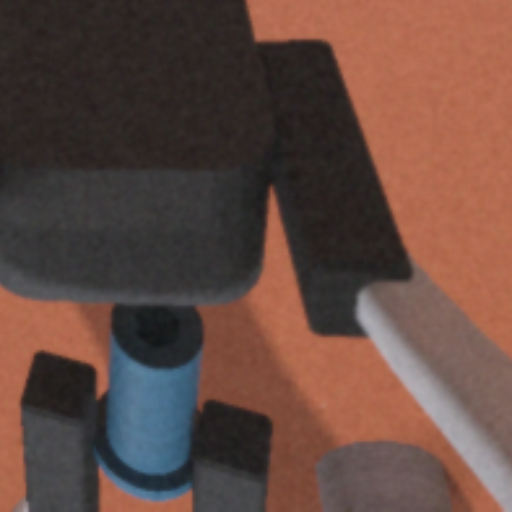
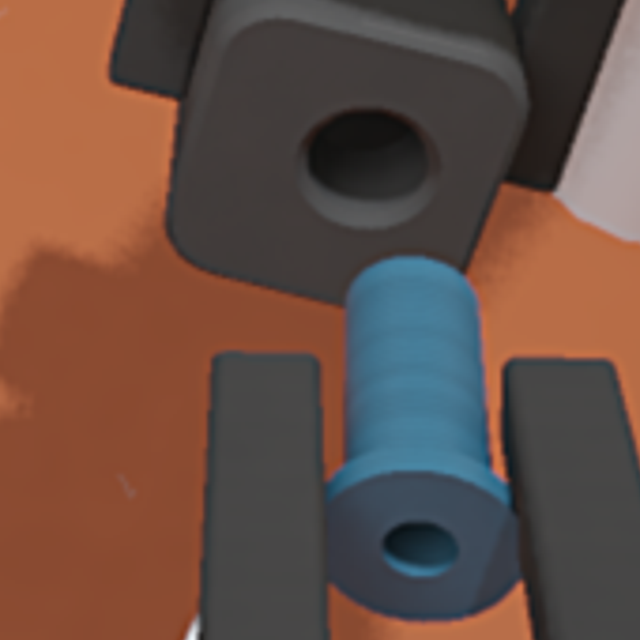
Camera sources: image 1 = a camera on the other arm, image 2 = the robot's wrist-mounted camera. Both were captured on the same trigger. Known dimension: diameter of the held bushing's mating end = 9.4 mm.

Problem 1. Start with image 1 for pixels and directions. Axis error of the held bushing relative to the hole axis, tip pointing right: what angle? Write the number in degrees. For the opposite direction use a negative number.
1

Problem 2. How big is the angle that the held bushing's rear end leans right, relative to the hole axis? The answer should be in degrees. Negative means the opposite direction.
-1

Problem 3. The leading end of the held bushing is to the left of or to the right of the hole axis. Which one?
right

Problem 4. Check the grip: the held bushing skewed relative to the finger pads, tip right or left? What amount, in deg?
2° right

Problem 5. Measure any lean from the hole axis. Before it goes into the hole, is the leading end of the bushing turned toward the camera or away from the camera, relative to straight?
toward

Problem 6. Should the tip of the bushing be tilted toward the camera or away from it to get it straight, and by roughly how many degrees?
Away from the camera, 3°
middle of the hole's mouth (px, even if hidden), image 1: [134, 195]
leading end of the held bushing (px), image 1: [157, 325]
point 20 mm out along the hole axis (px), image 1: [132, 326]
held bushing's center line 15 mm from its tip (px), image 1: [151, 406]
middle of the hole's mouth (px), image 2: [367, 168]
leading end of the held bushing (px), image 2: [412, 310]
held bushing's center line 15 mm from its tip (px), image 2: [417, 463]
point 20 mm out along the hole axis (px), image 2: [377, 324]
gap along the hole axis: 18.5 mm
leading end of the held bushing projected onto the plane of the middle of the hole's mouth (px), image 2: [399, 167]
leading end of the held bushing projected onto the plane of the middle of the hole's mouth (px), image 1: [160, 203]

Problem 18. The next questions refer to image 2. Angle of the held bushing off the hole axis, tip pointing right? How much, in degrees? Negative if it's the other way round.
2

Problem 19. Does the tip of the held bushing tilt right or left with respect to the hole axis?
right
